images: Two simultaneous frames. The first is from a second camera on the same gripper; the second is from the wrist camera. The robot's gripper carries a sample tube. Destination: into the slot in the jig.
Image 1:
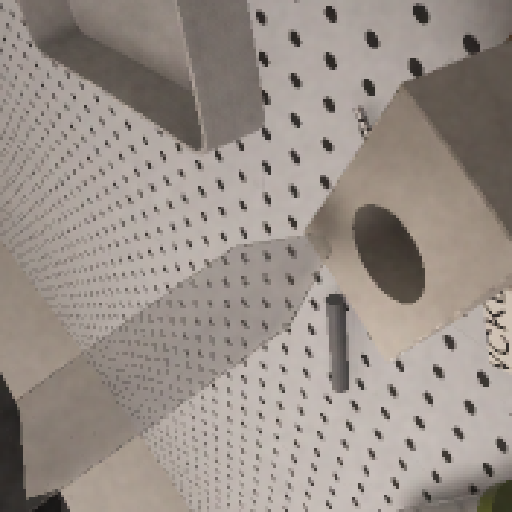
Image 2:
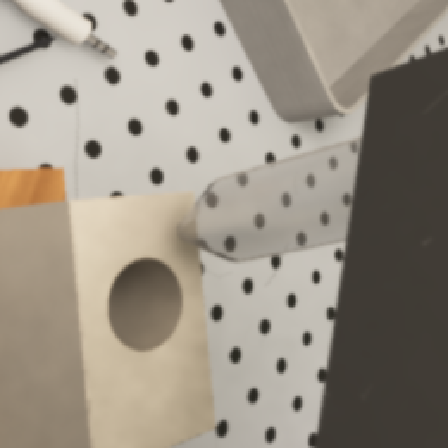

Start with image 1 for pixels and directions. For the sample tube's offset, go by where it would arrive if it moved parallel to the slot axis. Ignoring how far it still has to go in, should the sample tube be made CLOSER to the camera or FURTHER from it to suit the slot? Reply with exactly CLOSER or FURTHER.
CLOSER
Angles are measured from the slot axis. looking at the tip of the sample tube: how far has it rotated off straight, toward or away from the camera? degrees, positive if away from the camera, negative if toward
-4.5°
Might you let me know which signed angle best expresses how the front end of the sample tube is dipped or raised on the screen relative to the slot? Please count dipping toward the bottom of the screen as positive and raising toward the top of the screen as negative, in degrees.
-6.7°
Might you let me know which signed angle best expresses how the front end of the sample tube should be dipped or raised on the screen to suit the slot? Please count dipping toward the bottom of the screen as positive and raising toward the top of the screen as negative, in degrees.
+6.7°
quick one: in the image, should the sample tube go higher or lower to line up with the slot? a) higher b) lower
b
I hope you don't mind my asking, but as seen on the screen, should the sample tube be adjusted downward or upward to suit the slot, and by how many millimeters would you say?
Downward, 8 mm
